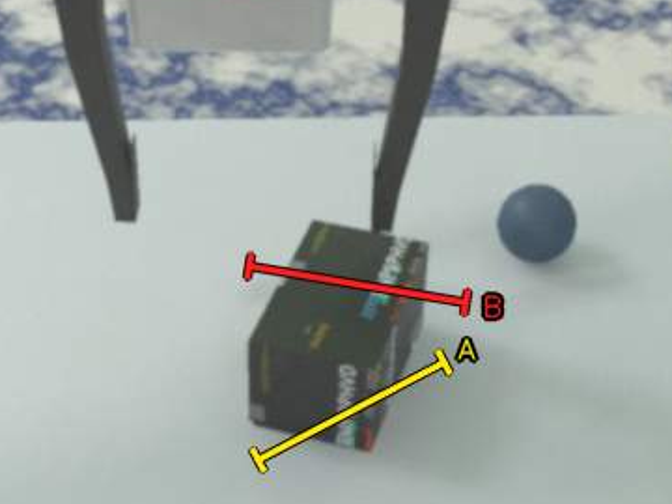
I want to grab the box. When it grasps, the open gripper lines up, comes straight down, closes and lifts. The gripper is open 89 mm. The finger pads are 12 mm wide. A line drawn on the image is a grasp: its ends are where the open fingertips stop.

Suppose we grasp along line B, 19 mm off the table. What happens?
It's held firmly, and lifts cleanly.
